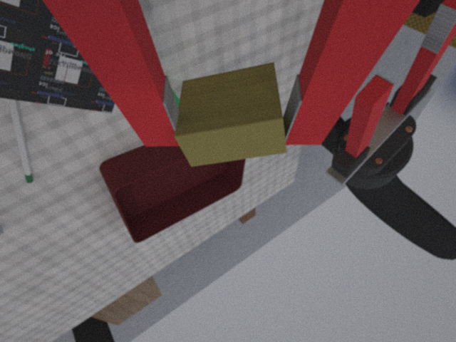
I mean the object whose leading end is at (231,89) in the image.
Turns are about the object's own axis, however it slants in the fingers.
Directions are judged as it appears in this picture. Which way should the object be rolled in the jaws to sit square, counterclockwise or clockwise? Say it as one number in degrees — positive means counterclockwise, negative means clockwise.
-12.5
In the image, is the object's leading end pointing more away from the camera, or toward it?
away
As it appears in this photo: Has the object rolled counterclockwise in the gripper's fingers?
yes
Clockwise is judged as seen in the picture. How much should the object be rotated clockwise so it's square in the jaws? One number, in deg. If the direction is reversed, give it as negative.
12.5
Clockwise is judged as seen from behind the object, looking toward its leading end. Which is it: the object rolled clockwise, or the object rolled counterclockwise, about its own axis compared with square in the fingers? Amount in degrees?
counterclockwise, 12.5°
